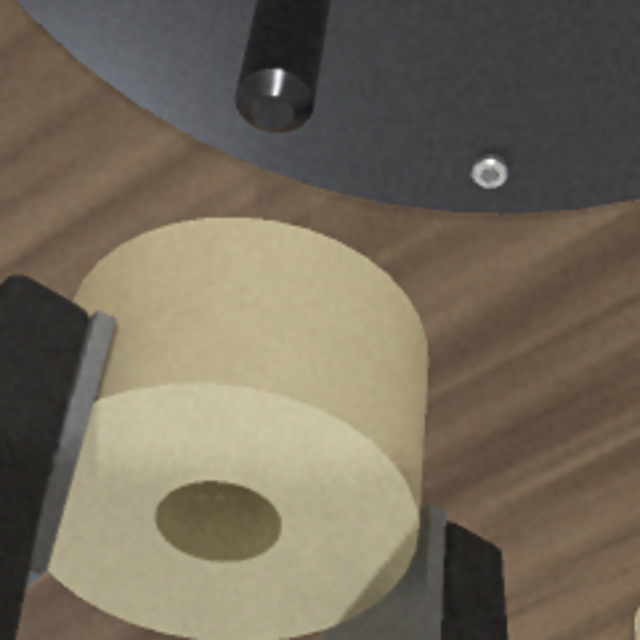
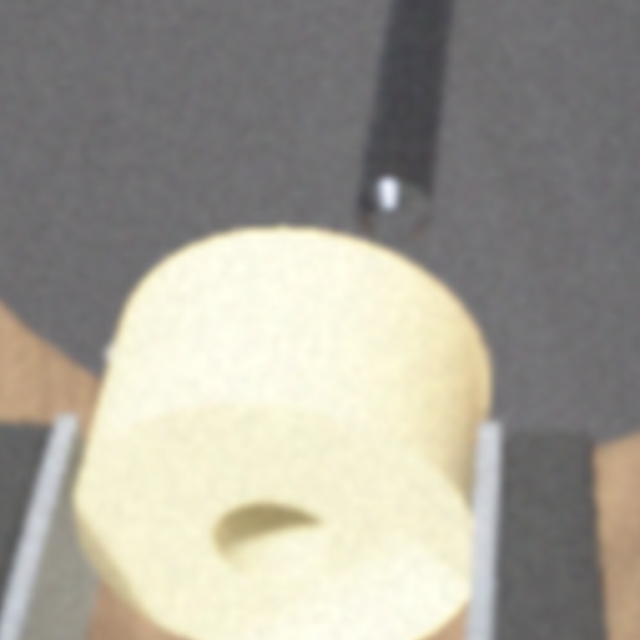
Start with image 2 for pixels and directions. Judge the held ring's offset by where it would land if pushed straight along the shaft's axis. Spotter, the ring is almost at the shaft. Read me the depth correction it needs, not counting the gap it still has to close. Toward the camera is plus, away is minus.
-4 mm
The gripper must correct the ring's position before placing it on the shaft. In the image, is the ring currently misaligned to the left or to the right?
To the left
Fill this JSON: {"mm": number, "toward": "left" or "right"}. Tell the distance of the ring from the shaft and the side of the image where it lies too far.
{"mm": 5, "toward": "left"}
